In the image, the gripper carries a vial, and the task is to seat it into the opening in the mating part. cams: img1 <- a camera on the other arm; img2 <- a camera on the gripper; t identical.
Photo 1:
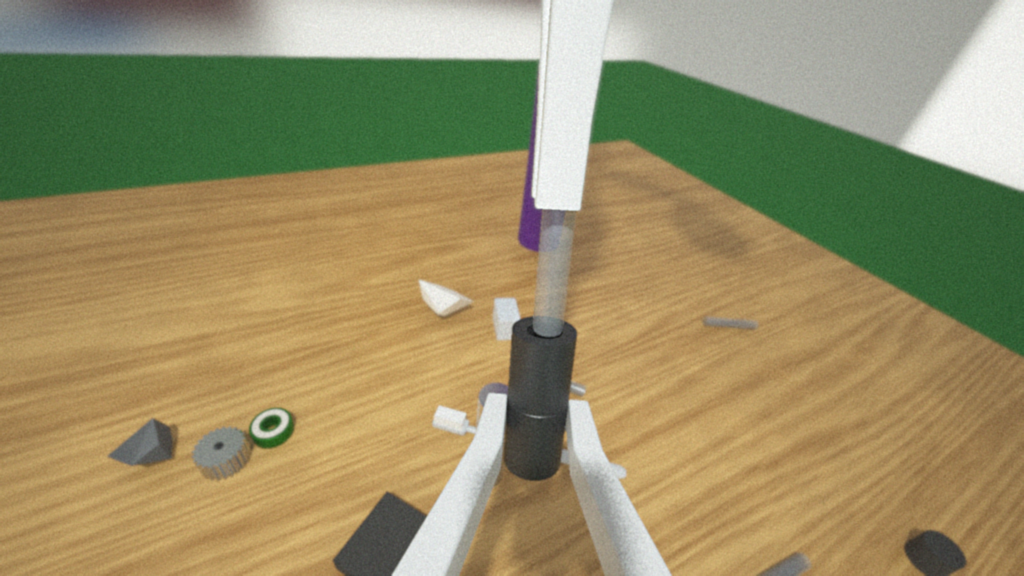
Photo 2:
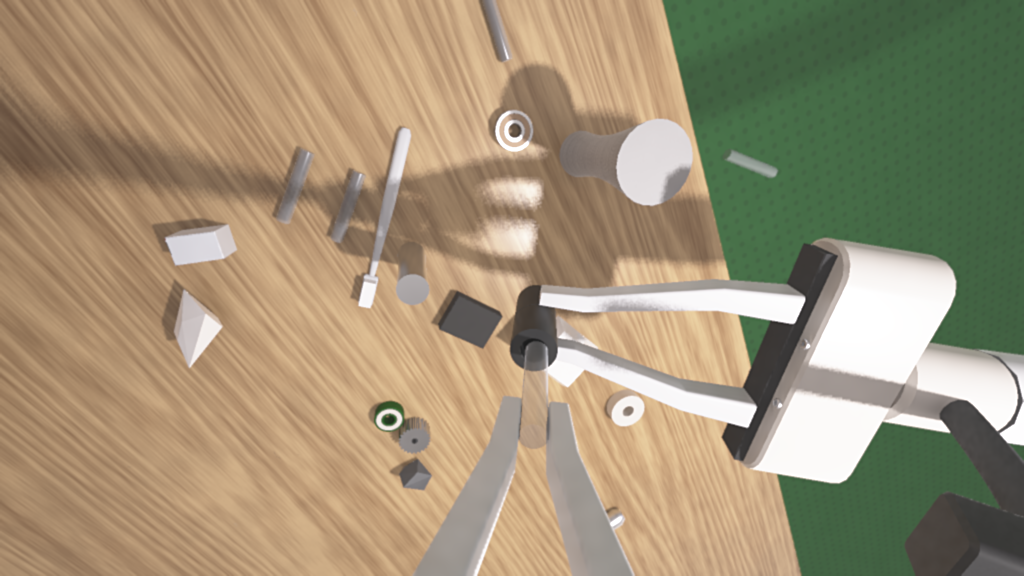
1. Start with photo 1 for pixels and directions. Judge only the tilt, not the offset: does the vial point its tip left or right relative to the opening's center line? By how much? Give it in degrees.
0°
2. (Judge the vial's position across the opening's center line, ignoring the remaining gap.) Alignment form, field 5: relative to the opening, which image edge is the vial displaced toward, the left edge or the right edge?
Right edge
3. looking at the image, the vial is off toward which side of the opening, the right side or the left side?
the right side
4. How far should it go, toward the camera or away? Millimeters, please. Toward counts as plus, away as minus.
-1.2 mm
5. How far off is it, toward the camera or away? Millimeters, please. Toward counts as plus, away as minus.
+1.2 mm
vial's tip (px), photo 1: x=547, y=330
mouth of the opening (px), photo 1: x=544, y=329
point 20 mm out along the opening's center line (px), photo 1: x=550, y=272
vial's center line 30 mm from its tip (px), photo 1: x=556, y=240
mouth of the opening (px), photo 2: x=533, y=350
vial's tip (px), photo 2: x=536, y=350
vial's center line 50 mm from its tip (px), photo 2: x=533, y=424
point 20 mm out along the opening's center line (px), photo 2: x=532, y=375
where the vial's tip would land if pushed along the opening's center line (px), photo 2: x=536, y=349
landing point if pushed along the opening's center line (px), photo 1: x=547, y=331
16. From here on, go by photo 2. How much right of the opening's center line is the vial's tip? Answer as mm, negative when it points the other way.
1.3
